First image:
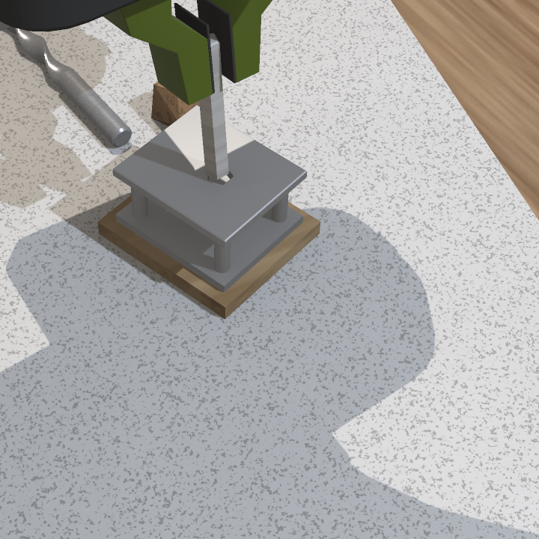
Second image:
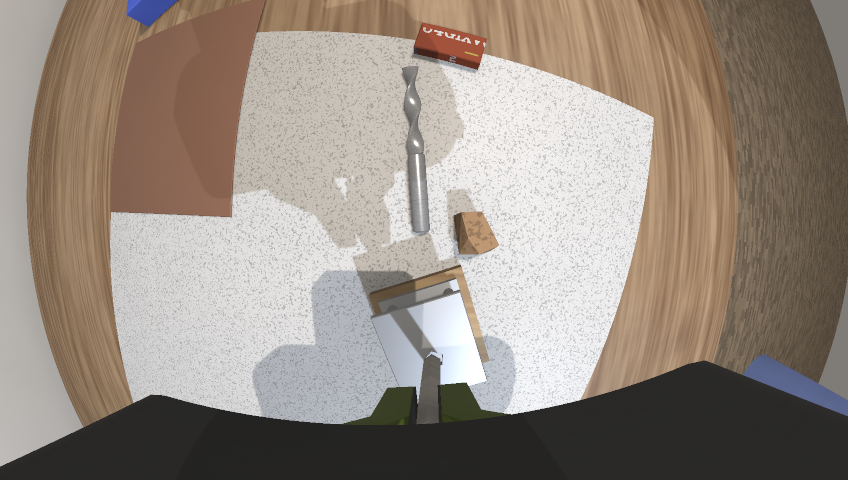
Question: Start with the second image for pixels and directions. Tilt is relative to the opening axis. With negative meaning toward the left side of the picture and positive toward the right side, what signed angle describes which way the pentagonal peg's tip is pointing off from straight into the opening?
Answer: +2°
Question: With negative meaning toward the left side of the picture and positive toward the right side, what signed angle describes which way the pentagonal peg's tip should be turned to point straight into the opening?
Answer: -2°
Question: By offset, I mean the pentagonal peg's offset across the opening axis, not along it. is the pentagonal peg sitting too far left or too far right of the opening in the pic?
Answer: too far left
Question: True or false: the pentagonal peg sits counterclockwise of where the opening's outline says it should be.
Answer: False.
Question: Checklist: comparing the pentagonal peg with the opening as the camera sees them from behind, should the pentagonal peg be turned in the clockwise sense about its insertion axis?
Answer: No
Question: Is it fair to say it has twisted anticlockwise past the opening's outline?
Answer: No
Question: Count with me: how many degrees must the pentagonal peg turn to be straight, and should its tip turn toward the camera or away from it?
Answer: 5 degrees, toward the camera.
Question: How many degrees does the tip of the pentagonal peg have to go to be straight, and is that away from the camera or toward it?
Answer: 5°, toward the camera
